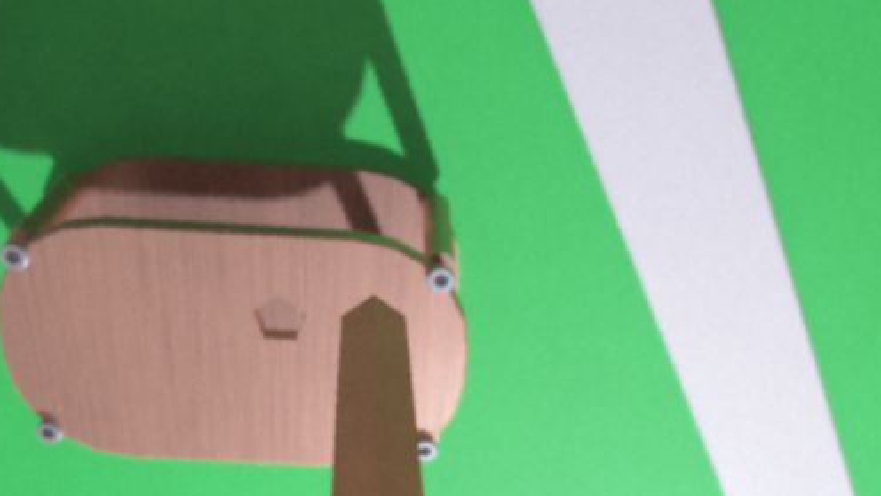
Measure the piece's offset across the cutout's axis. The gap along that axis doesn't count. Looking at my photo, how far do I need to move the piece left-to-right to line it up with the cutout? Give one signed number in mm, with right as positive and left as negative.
-12.1 mm
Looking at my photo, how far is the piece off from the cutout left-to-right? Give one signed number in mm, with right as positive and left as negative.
+12.1 mm
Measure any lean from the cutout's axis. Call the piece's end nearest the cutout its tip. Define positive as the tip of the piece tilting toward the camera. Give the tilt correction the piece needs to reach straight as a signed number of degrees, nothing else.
6
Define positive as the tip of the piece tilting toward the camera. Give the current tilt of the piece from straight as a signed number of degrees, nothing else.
-6
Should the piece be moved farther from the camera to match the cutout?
Yes
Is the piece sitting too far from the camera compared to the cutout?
No
